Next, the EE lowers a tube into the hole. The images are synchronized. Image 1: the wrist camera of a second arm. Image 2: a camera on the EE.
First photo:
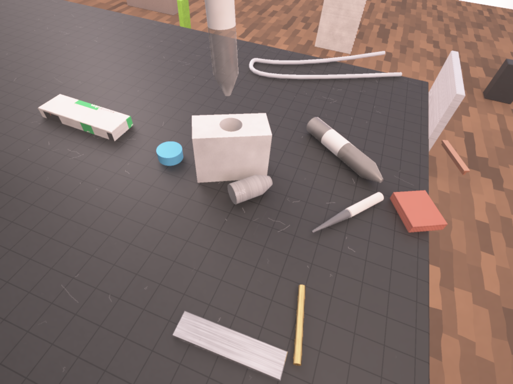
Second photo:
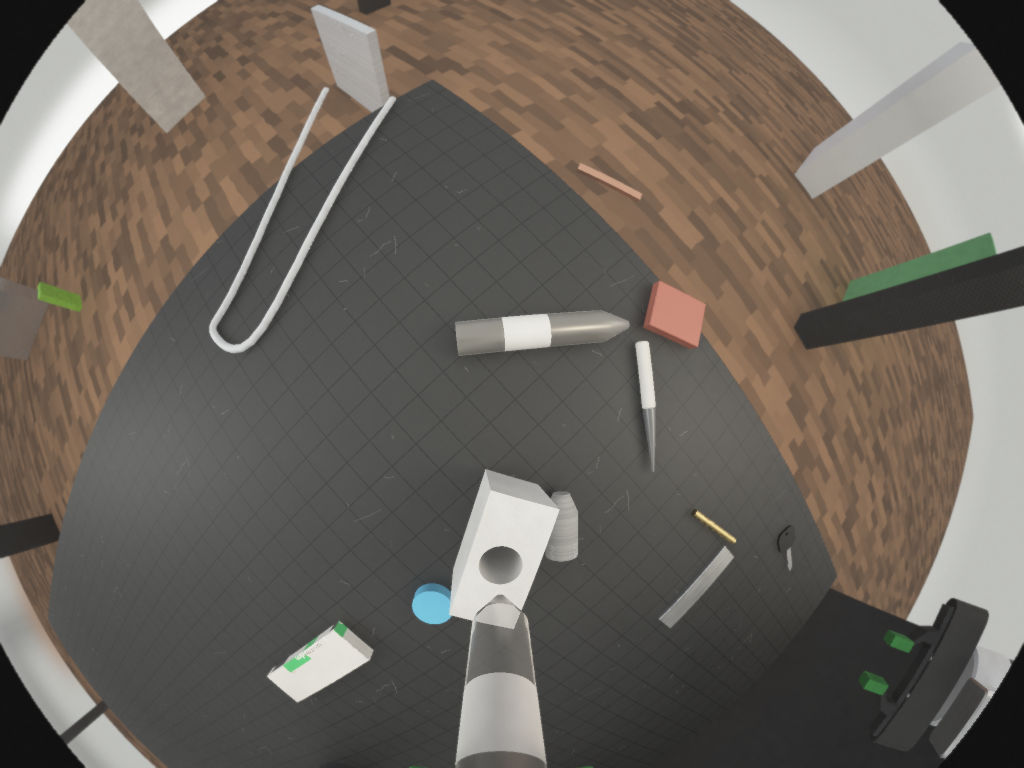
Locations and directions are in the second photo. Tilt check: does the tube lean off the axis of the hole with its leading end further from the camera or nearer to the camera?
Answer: Nearer

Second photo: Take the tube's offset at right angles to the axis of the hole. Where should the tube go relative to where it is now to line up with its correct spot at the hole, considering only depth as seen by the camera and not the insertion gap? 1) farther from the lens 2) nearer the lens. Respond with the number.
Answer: 2

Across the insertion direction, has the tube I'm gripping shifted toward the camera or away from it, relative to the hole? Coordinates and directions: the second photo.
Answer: It has shifted away from the camera.

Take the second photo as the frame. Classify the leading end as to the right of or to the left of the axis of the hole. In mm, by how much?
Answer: Left, 3.4 mm

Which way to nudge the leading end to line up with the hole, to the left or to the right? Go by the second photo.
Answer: Right

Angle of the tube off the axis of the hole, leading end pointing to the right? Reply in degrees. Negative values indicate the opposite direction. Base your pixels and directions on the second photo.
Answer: +5
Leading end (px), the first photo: (227, 94)
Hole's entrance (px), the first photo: (231, 124)
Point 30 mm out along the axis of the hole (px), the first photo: (230, 99)
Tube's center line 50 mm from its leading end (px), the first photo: (223, 40)
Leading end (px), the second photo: (500, 599)
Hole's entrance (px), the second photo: (500, 565)
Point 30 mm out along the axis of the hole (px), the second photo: (506, 591)
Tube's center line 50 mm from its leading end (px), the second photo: (500, 672)
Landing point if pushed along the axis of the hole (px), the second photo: (495, 569)
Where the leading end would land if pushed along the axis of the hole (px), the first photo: (228, 123)
